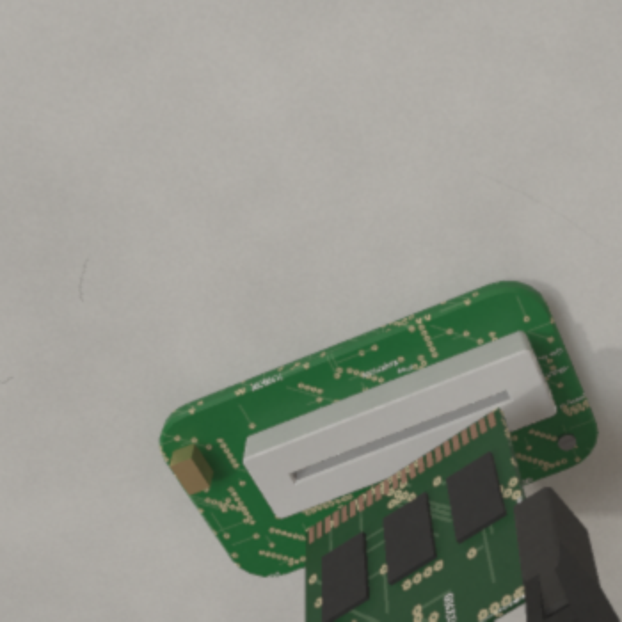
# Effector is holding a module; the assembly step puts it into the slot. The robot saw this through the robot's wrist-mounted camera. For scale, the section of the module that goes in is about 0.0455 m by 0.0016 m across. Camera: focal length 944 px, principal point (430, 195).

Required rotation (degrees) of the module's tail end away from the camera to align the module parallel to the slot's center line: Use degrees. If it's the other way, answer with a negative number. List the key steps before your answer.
Leading end at (402, 471)
30 mm back along its center line: (417, 608)
If it were straight, that would be at (411, 598)
The difference has a component of 10.9 px away from the camera
At about 4.69 px/mm, that's 10.9 / 4.69 = 2.3 mm
Its tail end leans asin(2.3 / 30) = 4° that way, so its leading end points towards the camera
Answer: -4

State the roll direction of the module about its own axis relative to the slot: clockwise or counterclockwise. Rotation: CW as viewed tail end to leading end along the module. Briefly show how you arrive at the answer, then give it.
Across its leading end, its midline runs from (309, 531) to (499, 409)
Matched to the slot, that would run from (293, 513) to (513, 429)
So it's rolled about 15° counterclockwise
Answer: counterclockwise

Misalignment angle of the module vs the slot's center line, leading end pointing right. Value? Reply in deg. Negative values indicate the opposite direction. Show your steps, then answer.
Leading end at (402, 471)
30 mm back along its center line: (417, 608)
If it were straight, that would be at (411, 598)
The difference has a component of 5.3 px right
At about 6.32 px/mm, that's 5.3 / 6.32 = 0.8 mm
Its tail end leans asin(0.8 / 30) = 2° that way, so its leading end points left
Answer: -2
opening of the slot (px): (400, 437)
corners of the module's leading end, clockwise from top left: (307, 528), (496, 406), (501, 412), (312, 533)
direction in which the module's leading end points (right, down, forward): [-0.11, -0.47, 0.88]
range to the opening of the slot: 19.1 cm
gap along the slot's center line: 9.9 mm
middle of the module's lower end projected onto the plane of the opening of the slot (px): (399, 438)
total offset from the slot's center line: 0.1 mm
